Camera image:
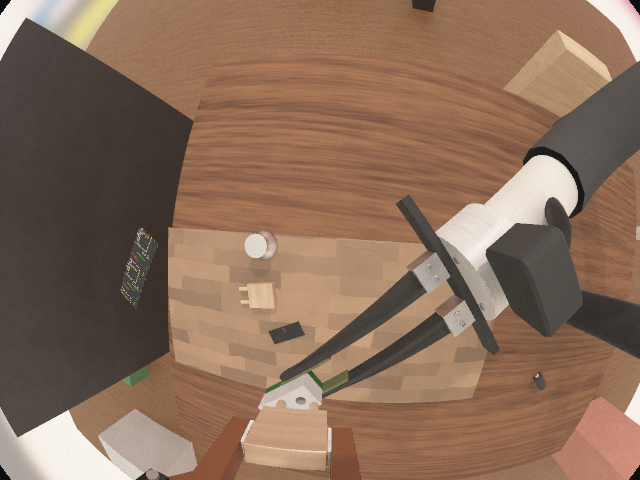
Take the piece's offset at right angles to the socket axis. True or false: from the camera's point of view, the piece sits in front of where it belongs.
True
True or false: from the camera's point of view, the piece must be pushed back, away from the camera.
True
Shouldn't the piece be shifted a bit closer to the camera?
No
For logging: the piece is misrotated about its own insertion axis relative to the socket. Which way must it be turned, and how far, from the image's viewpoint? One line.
counterclockwise 37 degrees
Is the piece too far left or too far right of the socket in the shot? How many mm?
Right, 4.8 mm
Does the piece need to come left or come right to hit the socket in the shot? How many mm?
Left, 4.8 mm
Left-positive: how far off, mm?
-4.8 mm
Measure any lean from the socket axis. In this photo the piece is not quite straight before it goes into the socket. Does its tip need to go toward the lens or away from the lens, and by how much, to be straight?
Toward the lens, 9°
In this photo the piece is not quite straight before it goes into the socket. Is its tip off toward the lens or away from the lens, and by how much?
Away from the lens, 9°
